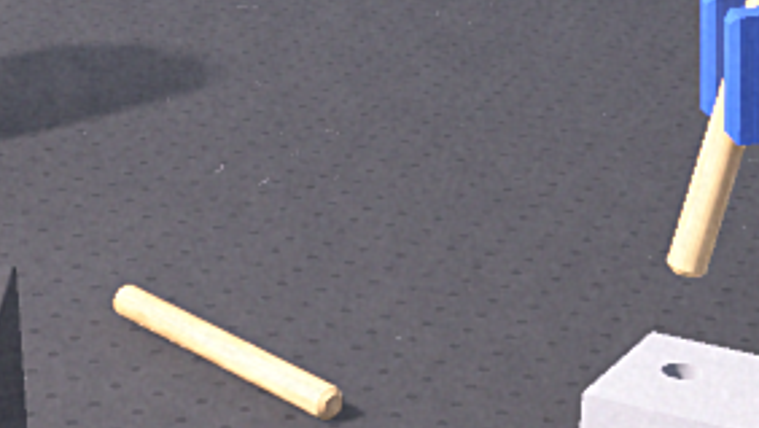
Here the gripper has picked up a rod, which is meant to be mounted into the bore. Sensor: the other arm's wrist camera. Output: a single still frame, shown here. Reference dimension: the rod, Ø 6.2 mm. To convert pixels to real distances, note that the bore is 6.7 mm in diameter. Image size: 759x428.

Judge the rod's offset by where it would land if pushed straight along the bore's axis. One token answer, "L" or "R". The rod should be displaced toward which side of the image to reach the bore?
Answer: R

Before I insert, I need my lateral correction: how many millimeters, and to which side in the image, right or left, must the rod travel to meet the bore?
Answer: 0.8 mm, right

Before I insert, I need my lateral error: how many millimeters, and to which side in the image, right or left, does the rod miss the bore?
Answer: 0.8 mm, left

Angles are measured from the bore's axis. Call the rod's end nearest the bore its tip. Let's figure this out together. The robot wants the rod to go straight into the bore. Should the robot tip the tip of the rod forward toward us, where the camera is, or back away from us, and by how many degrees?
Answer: Back away from us, 6 degrees.

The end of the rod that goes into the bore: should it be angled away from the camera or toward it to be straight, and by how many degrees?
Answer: Away from the camera, 6°

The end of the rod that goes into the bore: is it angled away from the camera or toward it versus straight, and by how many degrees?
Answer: Toward the camera, 6°

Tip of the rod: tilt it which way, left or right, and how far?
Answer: 12° to the right
